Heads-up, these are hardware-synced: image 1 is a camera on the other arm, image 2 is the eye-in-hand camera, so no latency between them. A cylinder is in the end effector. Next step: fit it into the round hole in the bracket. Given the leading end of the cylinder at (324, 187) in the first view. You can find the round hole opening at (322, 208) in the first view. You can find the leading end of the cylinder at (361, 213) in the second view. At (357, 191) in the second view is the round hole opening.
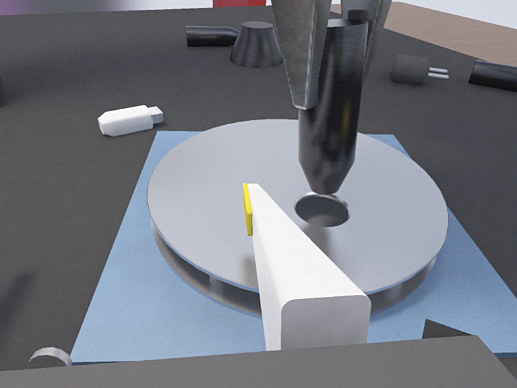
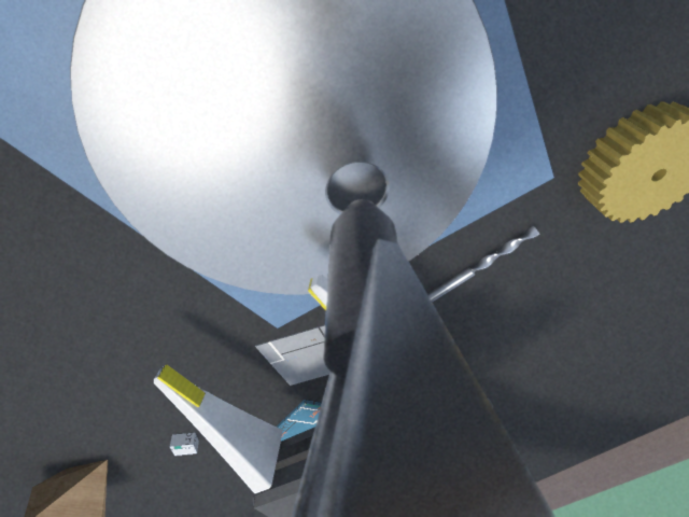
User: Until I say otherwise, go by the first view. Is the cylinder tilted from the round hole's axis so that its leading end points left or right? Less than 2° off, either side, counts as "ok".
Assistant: Right
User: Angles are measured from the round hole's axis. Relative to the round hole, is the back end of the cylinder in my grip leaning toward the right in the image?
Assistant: No
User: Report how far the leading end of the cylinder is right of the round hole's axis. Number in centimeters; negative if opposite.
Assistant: -0.06
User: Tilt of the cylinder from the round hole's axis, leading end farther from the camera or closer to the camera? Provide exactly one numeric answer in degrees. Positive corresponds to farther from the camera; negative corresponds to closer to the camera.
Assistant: -4
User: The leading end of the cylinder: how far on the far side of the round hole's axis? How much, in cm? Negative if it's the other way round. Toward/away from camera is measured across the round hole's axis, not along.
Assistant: -0.17
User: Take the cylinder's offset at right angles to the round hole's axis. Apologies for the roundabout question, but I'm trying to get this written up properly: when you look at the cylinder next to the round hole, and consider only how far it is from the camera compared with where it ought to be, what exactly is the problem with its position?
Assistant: It's too close to the camera
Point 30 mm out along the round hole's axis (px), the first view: (333, 148)
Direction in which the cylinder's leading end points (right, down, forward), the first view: [0.04, 0.86, 0.51]
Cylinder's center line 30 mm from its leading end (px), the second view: (365, 267)
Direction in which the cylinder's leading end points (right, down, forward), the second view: [-0.01, -0.65, 0.76]
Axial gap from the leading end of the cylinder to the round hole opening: 1.22 cm
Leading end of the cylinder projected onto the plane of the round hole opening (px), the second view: (357, 195)
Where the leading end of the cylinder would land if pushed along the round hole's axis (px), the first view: (320, 210)
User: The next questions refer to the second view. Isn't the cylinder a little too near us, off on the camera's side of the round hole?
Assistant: No
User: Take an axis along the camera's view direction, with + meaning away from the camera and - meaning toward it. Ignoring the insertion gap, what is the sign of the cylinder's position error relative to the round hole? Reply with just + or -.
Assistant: +
